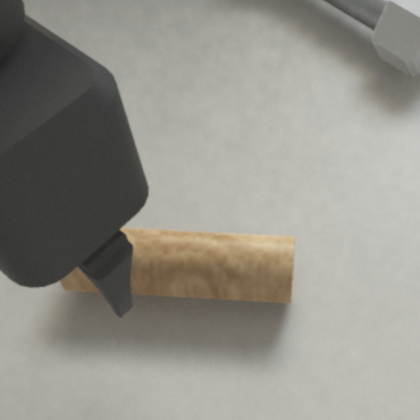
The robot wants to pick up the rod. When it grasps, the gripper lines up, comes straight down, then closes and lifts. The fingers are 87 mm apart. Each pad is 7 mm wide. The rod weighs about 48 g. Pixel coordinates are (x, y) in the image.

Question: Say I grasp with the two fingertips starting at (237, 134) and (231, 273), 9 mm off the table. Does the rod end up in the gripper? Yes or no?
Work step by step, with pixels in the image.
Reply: Way in: a finger hits the rod at (234, 250).
Answer: No
